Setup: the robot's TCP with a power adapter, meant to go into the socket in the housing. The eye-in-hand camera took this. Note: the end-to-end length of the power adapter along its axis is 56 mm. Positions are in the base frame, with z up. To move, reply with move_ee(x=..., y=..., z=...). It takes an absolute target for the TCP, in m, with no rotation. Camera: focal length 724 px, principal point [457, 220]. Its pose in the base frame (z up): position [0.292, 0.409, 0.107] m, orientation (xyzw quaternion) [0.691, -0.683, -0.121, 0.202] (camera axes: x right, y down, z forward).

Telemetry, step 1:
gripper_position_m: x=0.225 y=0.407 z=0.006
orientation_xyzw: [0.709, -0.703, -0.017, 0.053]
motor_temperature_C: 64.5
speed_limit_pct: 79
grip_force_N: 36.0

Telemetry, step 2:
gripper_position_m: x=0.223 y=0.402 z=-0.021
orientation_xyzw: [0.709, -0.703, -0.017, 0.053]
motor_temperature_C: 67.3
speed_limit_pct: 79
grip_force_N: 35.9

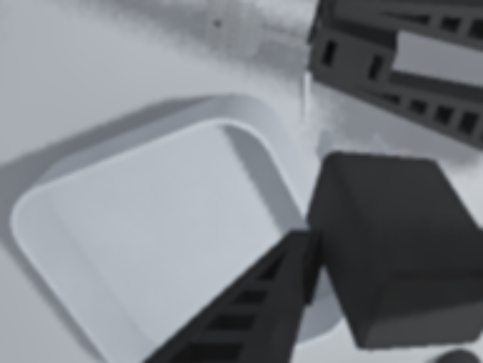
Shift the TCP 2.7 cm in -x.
move_ee(x=0.196, y=0.402, z=-0.021)
